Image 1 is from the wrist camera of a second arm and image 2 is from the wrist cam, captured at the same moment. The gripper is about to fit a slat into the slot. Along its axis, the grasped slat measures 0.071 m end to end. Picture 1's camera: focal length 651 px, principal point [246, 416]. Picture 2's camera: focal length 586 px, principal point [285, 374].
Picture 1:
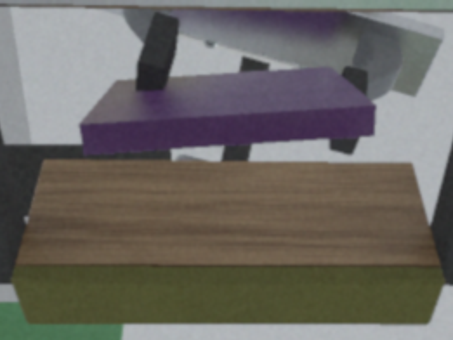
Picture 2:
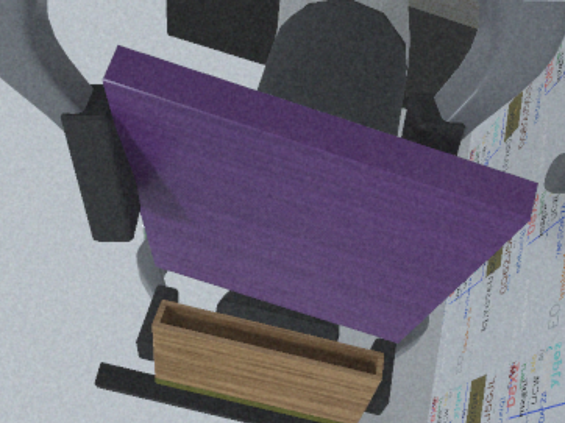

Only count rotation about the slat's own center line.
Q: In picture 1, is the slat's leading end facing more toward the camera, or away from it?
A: toward

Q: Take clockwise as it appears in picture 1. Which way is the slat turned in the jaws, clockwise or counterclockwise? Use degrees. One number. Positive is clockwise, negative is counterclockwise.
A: -17
